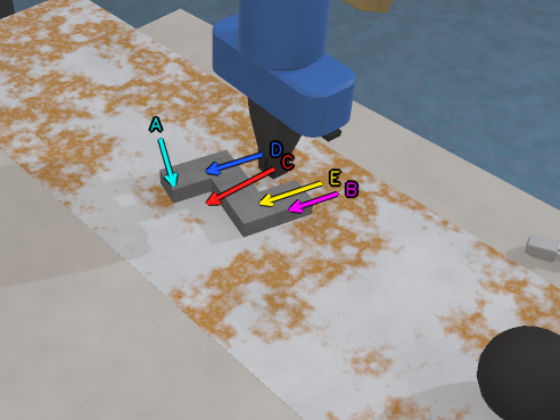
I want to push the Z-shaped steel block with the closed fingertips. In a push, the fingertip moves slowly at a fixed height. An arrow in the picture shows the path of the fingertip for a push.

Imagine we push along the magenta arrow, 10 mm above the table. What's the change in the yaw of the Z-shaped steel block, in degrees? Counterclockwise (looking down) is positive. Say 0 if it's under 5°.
-14
